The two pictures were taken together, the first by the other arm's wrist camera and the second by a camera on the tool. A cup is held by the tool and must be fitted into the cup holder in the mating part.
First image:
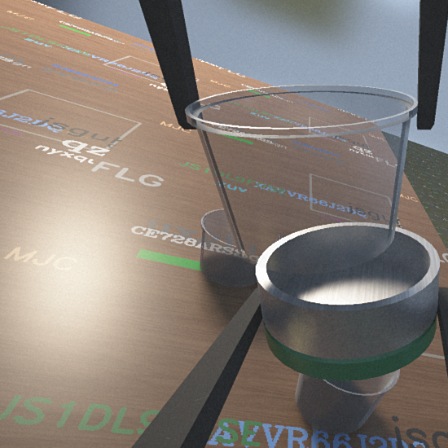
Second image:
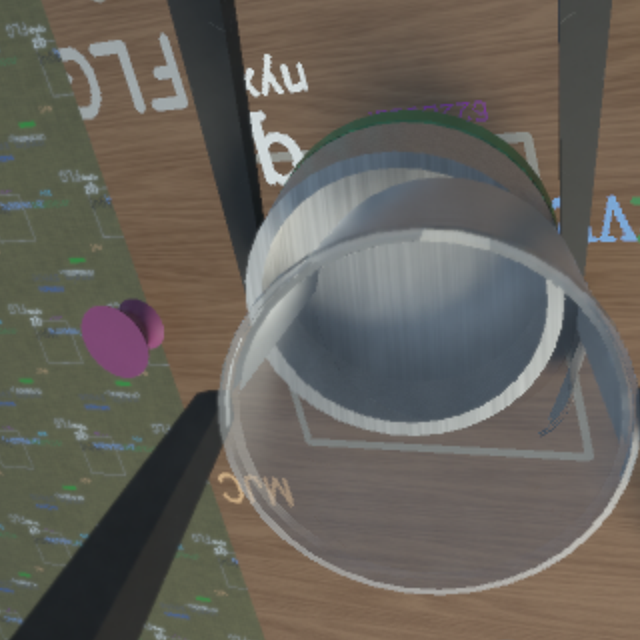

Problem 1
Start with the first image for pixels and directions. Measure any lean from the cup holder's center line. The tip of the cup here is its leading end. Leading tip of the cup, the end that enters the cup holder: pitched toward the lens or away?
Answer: Away
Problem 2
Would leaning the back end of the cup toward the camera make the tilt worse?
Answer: Yes
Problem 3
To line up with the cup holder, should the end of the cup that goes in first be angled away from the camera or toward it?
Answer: toward
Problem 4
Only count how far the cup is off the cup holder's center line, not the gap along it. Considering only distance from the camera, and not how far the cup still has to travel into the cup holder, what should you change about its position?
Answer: Move it farther from the camera
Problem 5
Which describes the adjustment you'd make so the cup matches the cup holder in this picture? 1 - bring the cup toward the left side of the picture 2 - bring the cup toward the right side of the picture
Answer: 2
